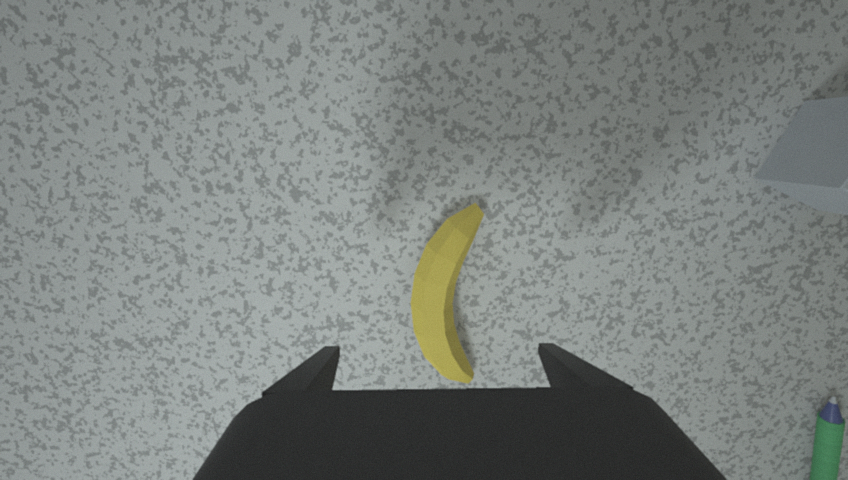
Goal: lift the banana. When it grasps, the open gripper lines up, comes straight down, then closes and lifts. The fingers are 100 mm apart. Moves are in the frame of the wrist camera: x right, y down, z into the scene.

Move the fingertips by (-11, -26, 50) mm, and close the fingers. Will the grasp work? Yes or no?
Yes
